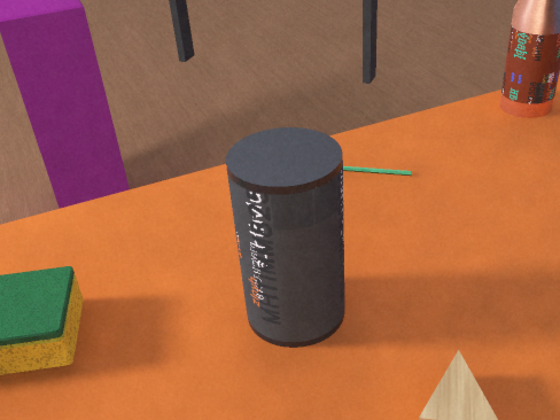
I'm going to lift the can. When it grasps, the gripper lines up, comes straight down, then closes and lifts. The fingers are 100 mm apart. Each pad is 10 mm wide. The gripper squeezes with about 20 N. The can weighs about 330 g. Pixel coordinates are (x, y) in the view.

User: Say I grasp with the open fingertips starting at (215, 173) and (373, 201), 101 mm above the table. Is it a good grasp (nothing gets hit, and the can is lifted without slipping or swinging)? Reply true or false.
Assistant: true
